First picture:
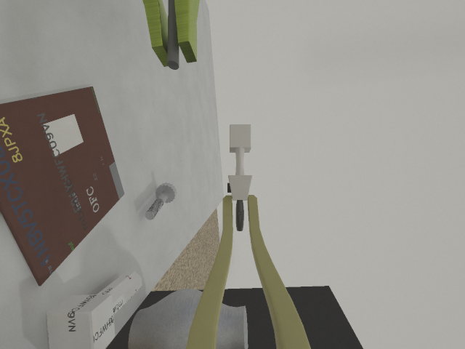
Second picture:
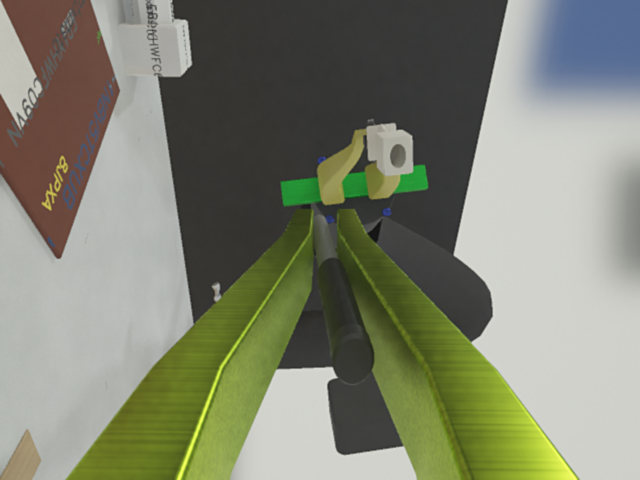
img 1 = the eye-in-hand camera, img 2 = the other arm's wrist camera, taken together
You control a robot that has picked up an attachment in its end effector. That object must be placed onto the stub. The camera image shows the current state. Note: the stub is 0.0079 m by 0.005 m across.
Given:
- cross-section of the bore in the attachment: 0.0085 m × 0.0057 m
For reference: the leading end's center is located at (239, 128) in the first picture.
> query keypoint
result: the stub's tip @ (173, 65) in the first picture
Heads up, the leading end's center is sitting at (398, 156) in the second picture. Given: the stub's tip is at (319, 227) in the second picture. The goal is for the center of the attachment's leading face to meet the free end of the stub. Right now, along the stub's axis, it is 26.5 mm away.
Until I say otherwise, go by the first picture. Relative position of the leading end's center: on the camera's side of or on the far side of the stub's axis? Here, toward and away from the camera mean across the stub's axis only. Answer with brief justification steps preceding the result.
The first picture: leading end at (239, 128), stub at (173, 65)
The second picture: leading end at (398, 156), stub at (319, 227)
Let g be the gap along the axis, d the offset away from the first picture's camera, and s the offset to the right in the first picture
s ≈ 31.8 mm
In the first picture it looks 26.0 mm out along the axis: 0.86 g + 0.5 d - 0.07 s = 26.0
In the second picture it looks 16.8 mm out along the axis: 0.33 g + 0.94 d - 0.06 s = 16.8
Solving: g = 26.7 mm, d = 10.5 mm
So: far side

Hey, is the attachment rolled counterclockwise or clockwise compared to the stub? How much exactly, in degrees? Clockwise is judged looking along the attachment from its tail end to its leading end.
6° clockwise

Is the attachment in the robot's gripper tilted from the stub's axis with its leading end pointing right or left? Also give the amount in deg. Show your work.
Leading end at (239, 128)
50 mm back along its center line: (239, 230)
If it were straight, that would be at (242, 230)
The difference has a component of 2.3 px left
At about 2.1 px/mm, that's 2.3 / 2.1 = 1.1 mm
Its tail end leans asin(1.1 / 50) = 1° that way, so its leading end points right
So: 1° right

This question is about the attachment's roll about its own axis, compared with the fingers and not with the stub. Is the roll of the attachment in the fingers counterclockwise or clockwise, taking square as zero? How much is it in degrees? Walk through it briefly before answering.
Across its leading end, its midline runs from (229, 128) to (250, 128)
Square in the fingers, that would run from (229, 128) to (250, 128)
So it's rolled about 0°
So: 0°

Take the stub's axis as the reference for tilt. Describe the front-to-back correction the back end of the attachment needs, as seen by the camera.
Leaning toward the camera

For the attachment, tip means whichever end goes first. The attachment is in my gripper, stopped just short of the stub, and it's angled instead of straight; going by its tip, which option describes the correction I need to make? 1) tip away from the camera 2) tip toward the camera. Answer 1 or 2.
1
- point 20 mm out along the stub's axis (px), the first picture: (172, 106)
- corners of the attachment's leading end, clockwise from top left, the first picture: (229, 124), (251, 124), (249, 131), (229, 131)
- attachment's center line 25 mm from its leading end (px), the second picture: (381, 141)
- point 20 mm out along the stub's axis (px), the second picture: (314, 208)
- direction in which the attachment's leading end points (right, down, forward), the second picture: [0.11, 0.38, -0.92]
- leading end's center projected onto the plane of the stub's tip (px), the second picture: (419, 172)
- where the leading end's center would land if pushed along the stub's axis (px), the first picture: (238, 78)
